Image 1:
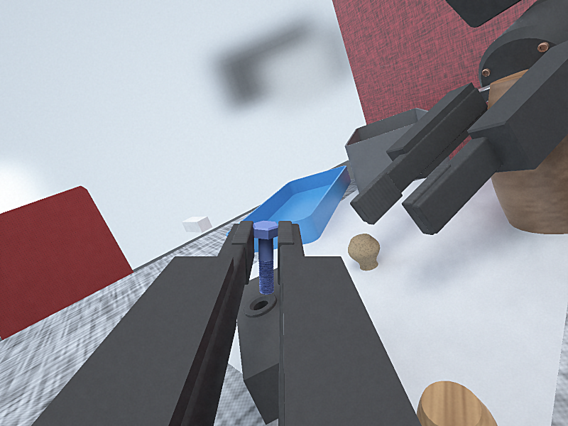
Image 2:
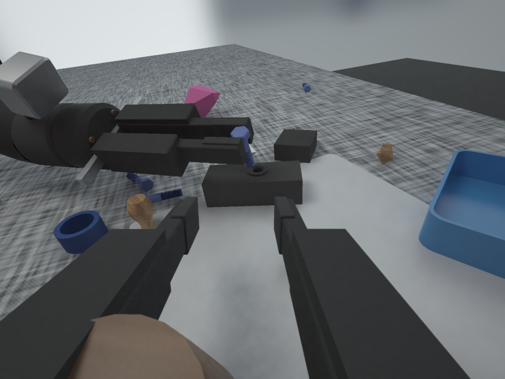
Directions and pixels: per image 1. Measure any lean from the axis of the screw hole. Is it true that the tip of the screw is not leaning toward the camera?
Yes
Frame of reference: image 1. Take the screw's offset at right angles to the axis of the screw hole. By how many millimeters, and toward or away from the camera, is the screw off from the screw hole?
5.2 mm toward the camera.
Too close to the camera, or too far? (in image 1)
Too close.
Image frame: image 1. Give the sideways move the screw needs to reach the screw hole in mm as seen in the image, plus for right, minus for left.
-6.0 mm
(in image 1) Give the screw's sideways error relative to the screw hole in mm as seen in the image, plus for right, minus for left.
+6.0 mm
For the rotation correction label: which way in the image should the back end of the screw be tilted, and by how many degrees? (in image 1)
Left, 19°
